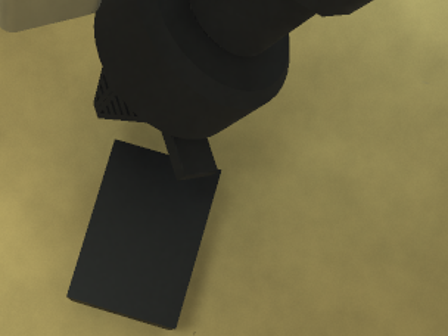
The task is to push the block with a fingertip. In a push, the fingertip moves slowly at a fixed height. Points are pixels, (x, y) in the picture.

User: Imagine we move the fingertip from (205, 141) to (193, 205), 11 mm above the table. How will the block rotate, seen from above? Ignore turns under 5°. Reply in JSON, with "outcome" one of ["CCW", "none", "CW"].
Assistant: {"outcome": "CW"}
